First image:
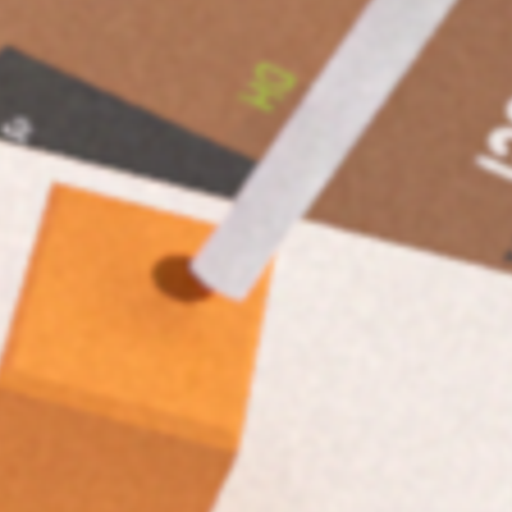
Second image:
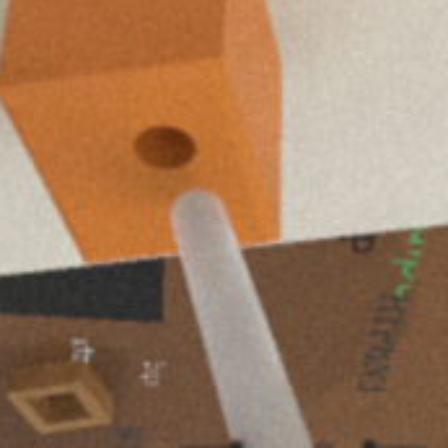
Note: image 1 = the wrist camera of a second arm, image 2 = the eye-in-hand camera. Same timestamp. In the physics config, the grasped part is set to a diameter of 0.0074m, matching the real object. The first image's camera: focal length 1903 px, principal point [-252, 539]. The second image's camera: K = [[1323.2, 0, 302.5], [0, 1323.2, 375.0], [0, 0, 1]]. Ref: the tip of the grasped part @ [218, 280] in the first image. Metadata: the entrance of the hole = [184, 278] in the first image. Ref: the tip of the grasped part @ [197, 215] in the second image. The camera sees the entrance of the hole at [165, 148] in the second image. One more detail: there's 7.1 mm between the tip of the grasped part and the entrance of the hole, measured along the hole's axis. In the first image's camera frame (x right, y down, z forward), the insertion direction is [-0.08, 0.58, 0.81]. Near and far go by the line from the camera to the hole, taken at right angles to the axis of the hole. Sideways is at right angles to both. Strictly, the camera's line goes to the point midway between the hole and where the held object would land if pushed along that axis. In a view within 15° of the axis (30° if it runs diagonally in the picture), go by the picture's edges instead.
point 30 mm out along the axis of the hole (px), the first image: [254, 95]
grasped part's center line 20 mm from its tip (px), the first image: [316, 139]
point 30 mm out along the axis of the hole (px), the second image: [151, 332]
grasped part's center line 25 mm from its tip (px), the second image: [224, 296]
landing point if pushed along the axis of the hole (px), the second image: [199, 175]
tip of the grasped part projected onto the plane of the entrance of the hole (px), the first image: [202, 319]
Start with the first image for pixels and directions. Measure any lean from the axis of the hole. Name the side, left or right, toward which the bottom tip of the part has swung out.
left
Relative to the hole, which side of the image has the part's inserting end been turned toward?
Left
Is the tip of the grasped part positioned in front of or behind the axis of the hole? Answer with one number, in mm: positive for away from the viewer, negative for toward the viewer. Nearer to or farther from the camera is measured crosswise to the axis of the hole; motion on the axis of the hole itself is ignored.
-5.7
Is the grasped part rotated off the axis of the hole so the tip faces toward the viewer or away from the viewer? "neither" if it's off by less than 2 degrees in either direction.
toward
